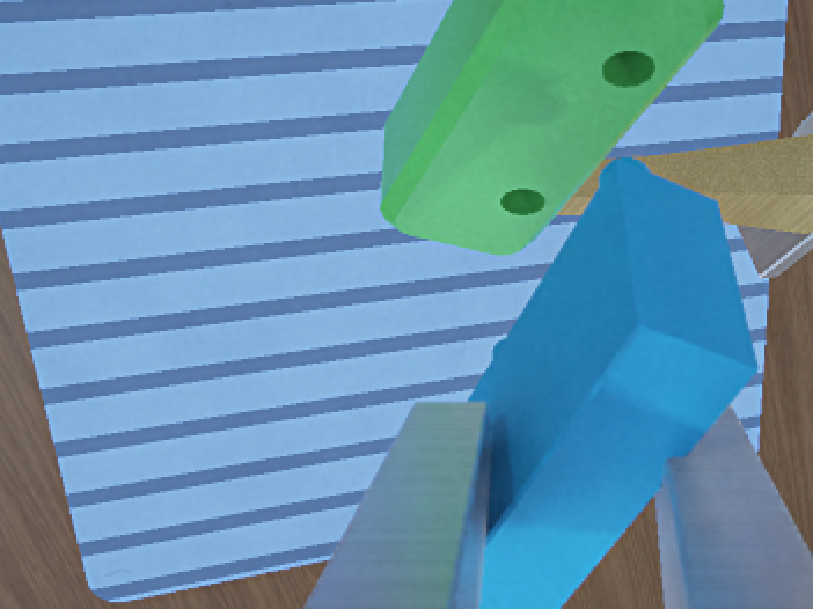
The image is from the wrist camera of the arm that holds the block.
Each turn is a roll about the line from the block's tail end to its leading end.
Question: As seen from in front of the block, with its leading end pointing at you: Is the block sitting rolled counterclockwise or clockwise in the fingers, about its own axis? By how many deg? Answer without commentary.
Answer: counterclockwise, 27°
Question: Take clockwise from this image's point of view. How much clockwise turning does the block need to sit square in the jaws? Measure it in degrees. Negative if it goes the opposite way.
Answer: -27
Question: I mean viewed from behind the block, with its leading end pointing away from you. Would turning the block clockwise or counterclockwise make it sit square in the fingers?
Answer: counterclockwise
